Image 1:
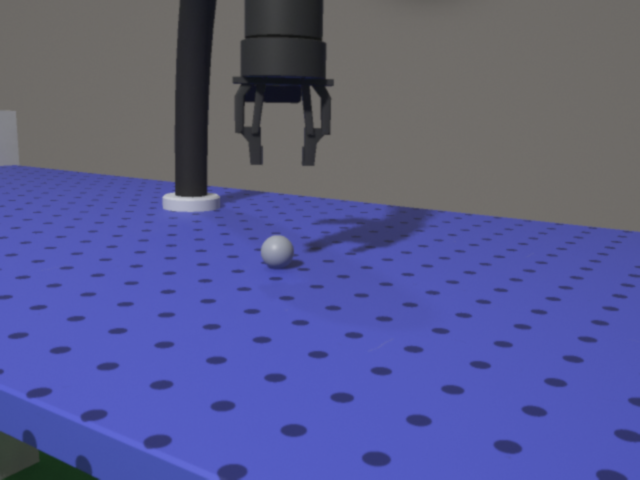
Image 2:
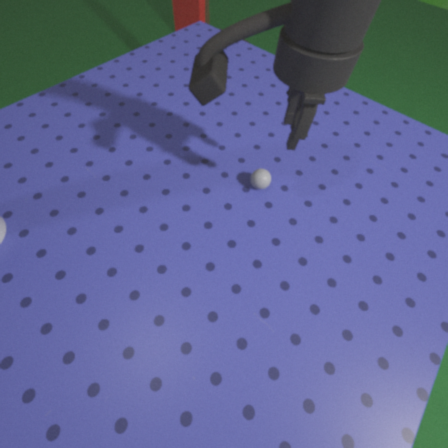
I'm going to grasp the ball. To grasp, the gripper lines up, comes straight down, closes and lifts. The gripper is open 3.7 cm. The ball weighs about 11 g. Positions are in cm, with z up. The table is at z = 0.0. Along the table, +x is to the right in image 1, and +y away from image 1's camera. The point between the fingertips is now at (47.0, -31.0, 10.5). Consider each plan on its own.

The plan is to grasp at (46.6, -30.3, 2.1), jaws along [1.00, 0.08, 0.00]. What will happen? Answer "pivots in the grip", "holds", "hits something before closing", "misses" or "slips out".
slips out

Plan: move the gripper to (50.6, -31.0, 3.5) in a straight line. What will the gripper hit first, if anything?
Nothing
